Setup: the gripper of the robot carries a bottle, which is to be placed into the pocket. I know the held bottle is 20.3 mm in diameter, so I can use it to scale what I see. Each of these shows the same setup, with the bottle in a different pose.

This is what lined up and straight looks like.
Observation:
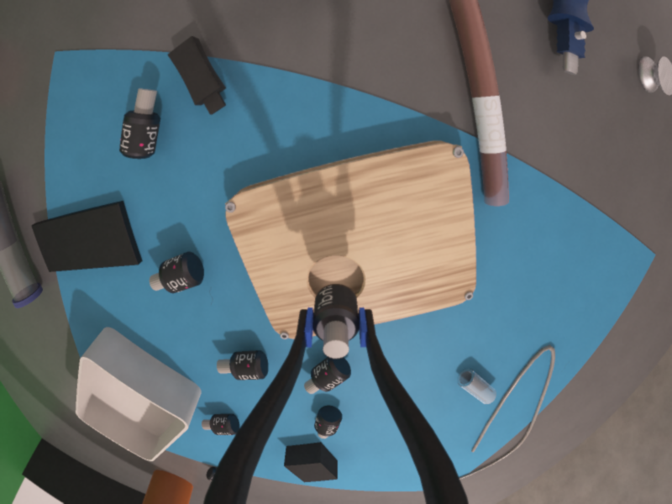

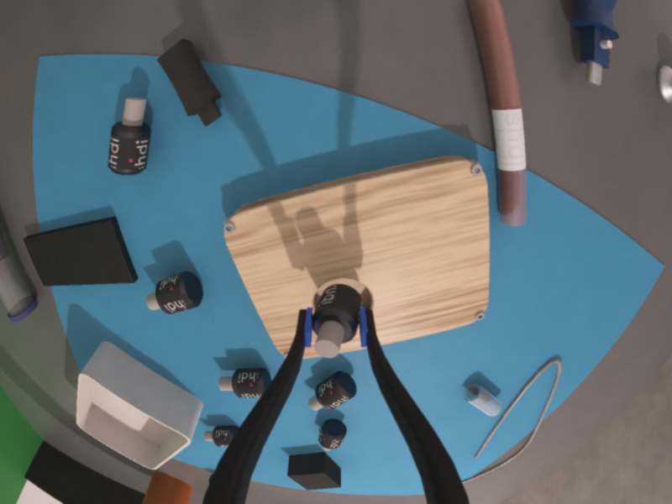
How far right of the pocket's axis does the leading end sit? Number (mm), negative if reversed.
0
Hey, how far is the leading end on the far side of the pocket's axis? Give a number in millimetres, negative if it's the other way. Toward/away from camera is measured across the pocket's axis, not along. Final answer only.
-6
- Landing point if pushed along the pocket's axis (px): (342, 295)

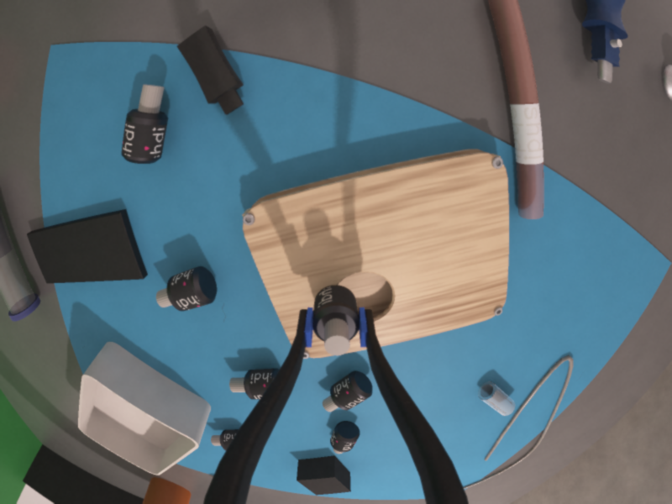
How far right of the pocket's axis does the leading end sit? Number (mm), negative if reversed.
-14
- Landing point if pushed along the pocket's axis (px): (335, 299)

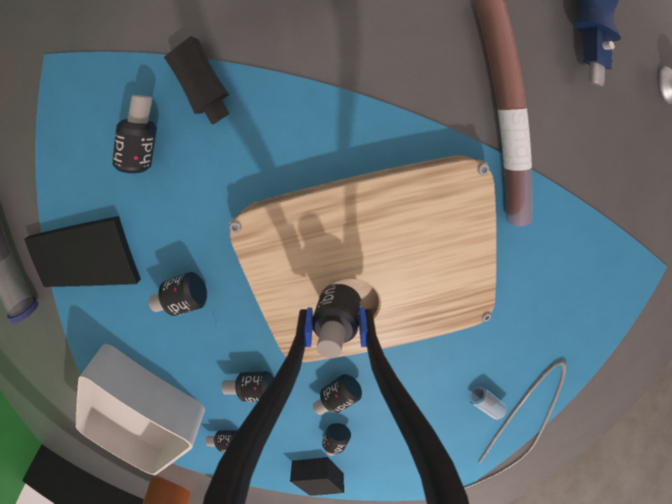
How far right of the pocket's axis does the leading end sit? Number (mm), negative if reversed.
-4
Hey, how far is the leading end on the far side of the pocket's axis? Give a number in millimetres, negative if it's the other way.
-5
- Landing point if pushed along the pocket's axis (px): (340, 297)

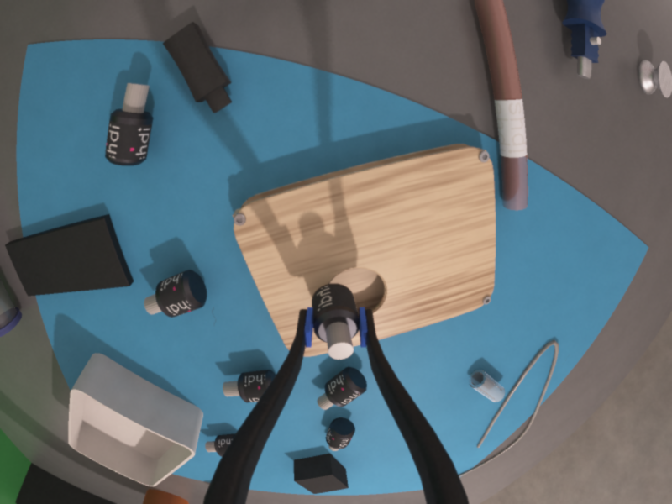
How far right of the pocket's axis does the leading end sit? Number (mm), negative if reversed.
-12
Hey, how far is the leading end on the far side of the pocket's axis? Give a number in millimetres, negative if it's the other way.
-3
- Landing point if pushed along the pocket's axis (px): (331, 295)

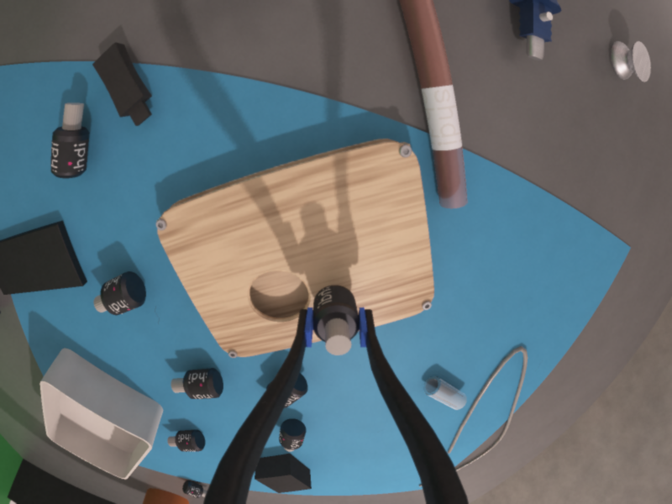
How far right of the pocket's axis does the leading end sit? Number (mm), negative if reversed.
27
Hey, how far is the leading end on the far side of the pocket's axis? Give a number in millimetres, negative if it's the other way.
1
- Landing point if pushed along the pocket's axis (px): (333, 297)

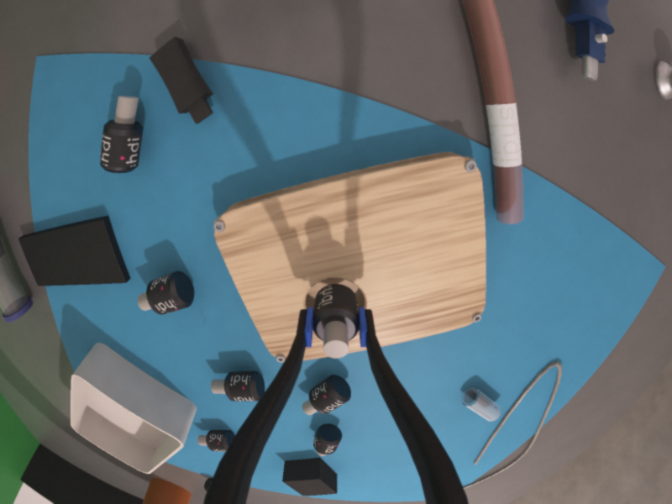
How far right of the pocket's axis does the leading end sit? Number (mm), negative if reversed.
0
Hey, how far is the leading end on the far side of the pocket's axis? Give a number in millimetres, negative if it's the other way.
-4
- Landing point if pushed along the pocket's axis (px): (335, 299)
